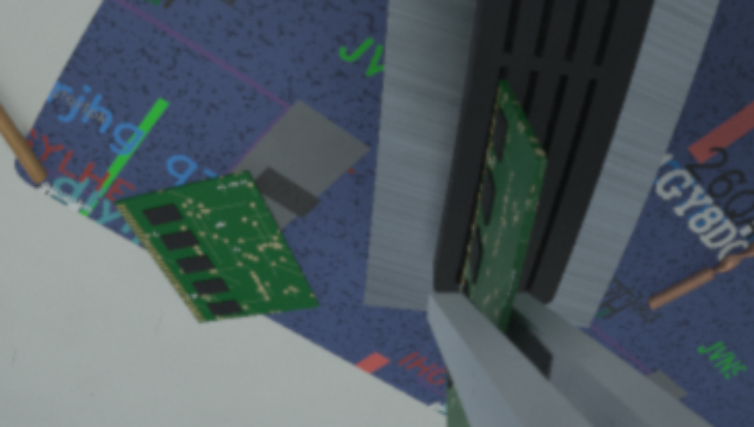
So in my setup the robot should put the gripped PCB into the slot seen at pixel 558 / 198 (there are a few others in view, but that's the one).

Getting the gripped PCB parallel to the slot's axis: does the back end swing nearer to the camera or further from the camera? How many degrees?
20° further
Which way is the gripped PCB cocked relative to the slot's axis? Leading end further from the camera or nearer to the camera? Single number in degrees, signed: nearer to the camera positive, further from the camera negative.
-20
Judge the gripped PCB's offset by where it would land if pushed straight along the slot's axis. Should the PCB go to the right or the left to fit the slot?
It should go to the right.
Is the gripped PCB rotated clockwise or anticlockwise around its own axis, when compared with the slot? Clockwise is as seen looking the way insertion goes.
Clockwise
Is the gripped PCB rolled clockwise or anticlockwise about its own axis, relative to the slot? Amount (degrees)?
2° clockwise
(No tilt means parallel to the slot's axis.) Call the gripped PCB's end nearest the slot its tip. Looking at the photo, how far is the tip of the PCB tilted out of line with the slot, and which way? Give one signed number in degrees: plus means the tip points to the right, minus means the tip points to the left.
-4°
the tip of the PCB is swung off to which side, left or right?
left
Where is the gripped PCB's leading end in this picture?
(476, 228)
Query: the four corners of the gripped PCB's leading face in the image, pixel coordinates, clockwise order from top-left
(498, 86), (505, 87), (452, 350), (446, 349)
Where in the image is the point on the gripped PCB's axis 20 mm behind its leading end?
(481, 265)
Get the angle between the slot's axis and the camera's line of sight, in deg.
43
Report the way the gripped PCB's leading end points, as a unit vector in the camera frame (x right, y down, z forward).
[0.20, -0.49, 0.85]
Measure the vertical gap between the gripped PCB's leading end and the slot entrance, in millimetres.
16
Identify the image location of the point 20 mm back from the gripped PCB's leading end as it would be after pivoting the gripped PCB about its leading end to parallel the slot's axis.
(479, 290)
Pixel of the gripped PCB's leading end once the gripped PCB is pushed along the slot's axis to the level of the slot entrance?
(473, 186)
